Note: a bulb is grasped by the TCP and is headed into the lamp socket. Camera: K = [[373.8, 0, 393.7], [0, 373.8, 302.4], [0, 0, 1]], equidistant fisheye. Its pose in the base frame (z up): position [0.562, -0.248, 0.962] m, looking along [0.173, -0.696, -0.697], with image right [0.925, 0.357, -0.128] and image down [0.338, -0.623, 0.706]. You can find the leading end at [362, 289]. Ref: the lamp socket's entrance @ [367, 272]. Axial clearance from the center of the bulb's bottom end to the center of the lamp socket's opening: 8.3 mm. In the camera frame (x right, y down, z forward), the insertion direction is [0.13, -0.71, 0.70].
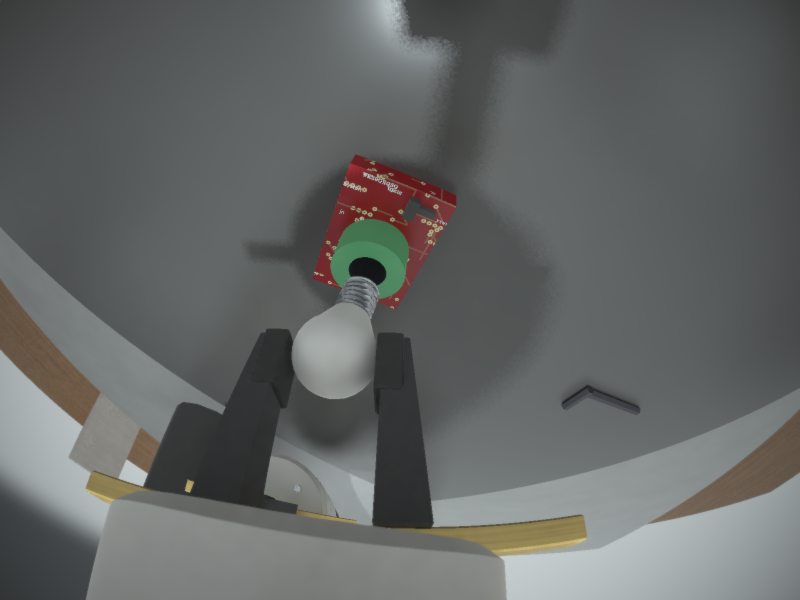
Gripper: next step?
Swing the bulb's tail end 5.4° to the right and 2.9° toward the viewer, pivoting on its leading end. Then push it straight in.

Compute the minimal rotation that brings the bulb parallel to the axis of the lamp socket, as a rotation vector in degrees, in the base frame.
[-3, 5, 0]

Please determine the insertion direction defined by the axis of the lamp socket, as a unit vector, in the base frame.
[0.00, 0.00, -1.00]

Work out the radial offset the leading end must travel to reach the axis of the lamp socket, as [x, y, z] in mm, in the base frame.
[0.1, 0.0, 0.0]

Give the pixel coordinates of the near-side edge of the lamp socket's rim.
[371, 257]

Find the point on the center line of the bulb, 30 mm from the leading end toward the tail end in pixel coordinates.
[330, 366]

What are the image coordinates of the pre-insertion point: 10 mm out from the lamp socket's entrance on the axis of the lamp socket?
[361, 292]

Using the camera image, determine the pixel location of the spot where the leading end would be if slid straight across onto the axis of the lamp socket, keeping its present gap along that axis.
[362, 289]

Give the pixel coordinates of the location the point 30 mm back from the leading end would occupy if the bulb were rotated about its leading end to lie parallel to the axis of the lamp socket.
[341, 366]

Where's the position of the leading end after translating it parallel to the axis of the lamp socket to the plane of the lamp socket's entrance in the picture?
[367, 272]
